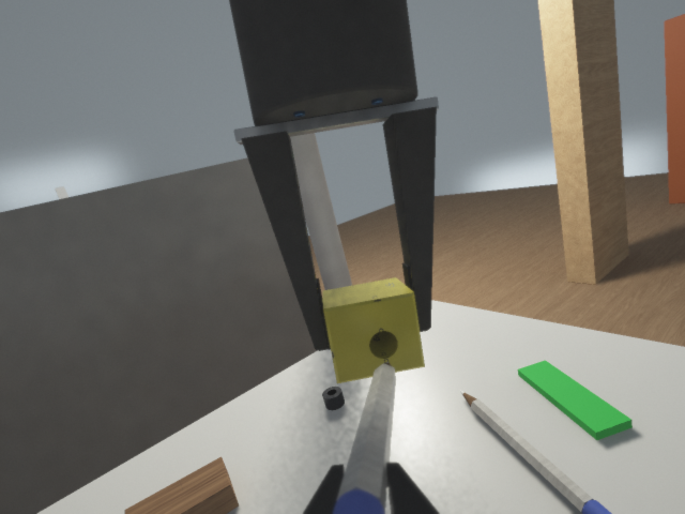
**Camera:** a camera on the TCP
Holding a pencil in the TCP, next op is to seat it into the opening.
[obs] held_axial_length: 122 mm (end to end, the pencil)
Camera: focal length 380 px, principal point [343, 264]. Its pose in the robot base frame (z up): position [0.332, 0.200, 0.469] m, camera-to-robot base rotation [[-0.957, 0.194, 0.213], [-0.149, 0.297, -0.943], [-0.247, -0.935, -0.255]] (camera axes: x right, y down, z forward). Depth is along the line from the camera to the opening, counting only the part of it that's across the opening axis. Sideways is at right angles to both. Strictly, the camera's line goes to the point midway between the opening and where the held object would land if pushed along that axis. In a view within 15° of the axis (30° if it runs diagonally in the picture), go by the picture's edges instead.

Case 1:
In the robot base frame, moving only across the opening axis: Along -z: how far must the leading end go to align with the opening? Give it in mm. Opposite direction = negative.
-7.3
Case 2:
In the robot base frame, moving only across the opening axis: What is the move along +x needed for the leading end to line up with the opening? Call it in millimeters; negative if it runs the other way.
-0.4
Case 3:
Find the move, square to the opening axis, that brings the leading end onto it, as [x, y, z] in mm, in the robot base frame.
[-0.4, -1.0, 7.3]
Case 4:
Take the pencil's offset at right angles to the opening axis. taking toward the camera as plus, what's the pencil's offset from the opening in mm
-7.1 mm
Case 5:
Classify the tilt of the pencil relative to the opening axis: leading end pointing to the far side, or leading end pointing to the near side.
far side
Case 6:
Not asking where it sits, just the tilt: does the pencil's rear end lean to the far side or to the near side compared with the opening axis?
near side
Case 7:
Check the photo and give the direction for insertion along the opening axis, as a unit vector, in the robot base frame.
[0.25, -0.96, -0.12]
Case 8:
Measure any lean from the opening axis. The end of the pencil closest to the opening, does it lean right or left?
It leans right.
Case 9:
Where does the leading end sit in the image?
[387, 362]
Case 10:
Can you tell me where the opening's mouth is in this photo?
[383, 344]
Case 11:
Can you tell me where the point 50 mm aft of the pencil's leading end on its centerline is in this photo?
[380, 399]
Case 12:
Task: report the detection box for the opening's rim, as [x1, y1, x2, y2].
[369, 331, 397, 358]
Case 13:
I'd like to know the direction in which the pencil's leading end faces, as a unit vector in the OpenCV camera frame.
[0.16, 0.00, 0.99]
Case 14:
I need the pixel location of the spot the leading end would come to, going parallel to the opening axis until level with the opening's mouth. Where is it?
[386, 359]
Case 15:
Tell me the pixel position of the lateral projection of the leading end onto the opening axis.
[385, 347]
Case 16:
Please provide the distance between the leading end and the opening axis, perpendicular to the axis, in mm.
7.4 mm
